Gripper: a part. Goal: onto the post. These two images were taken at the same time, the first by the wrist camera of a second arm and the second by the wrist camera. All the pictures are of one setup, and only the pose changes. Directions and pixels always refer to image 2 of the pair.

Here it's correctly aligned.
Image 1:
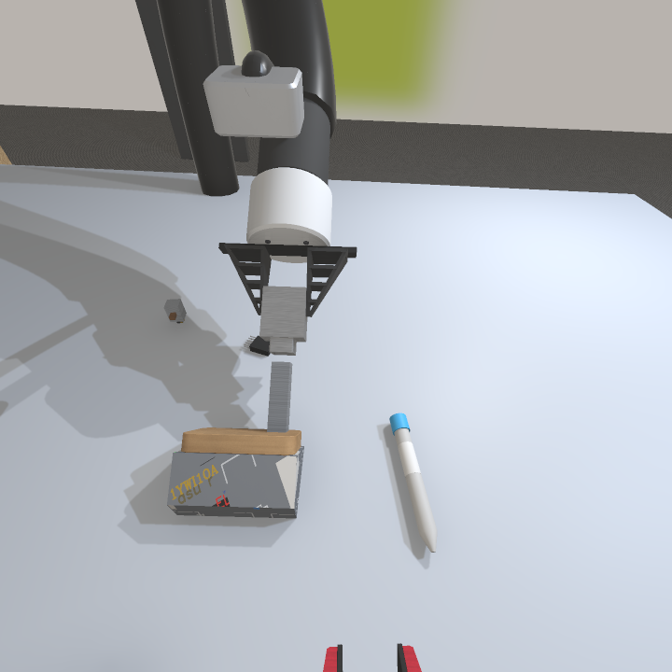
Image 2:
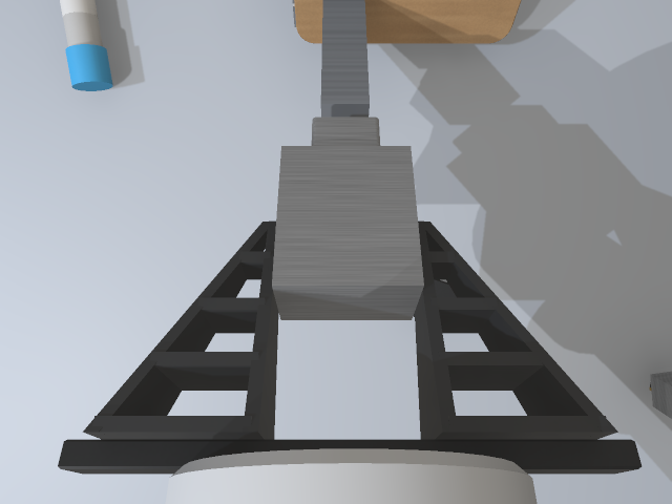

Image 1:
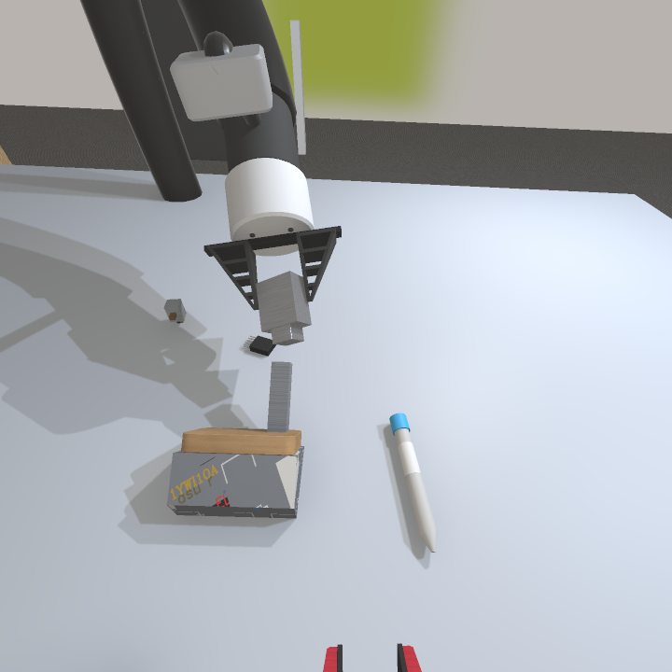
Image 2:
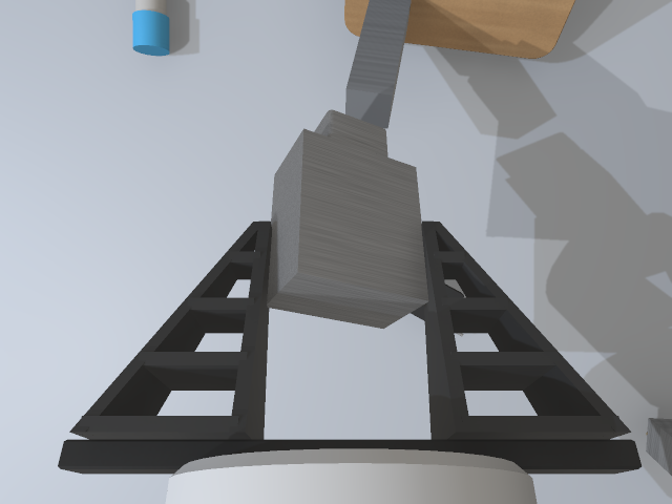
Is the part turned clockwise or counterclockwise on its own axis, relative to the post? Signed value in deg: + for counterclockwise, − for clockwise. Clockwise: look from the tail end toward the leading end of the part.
-27

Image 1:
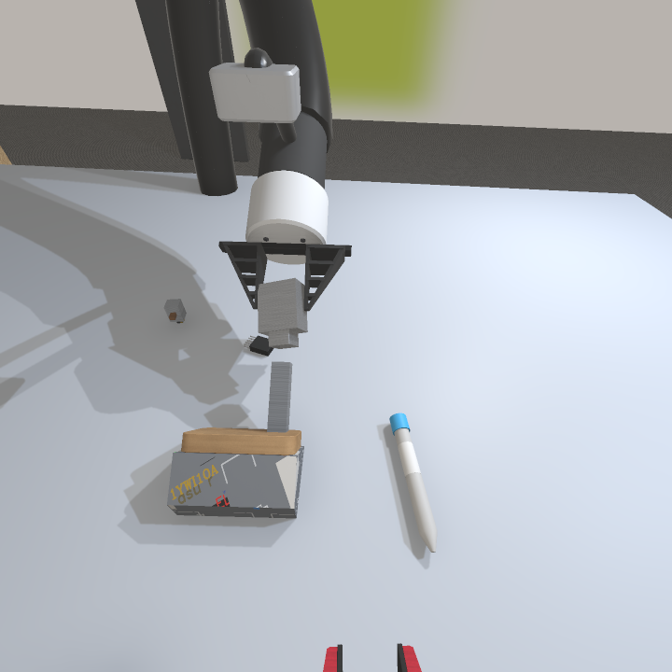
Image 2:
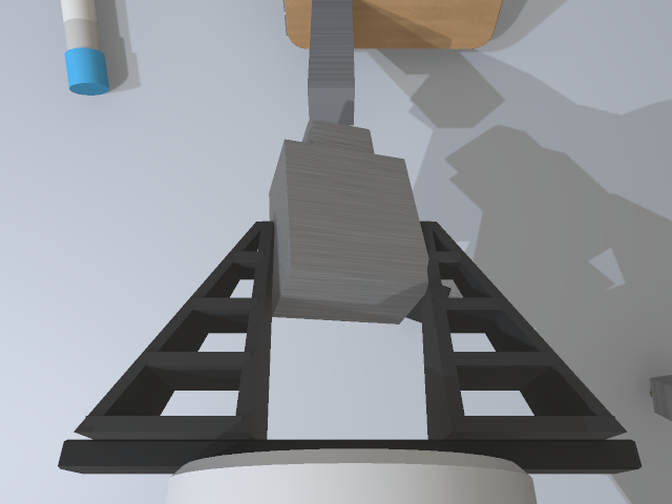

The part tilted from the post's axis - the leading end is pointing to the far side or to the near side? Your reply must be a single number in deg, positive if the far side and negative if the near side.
0

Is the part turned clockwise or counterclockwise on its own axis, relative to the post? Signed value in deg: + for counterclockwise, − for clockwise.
-17

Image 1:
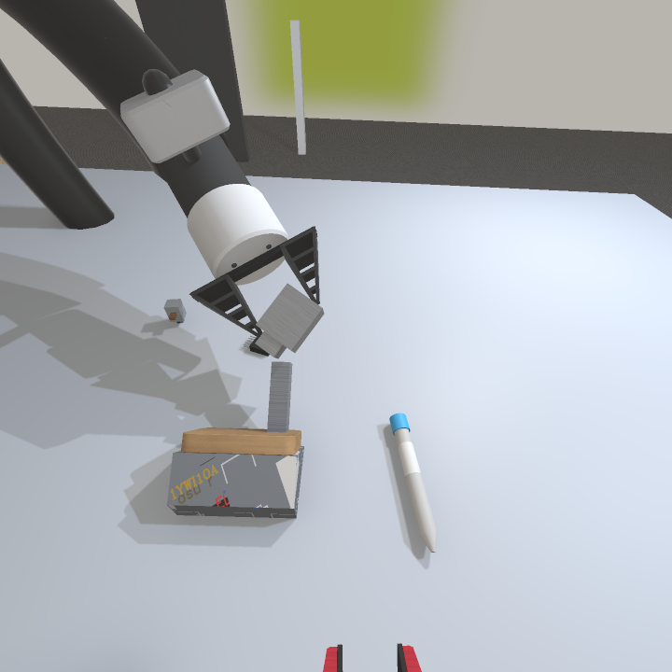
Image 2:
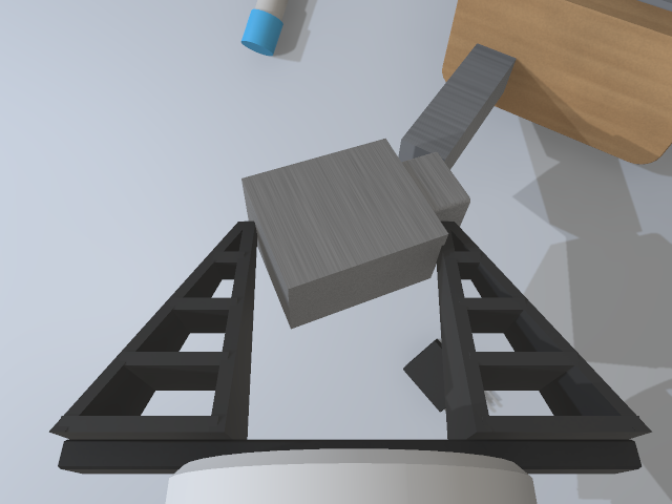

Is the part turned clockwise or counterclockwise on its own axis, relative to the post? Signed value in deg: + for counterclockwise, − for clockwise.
0
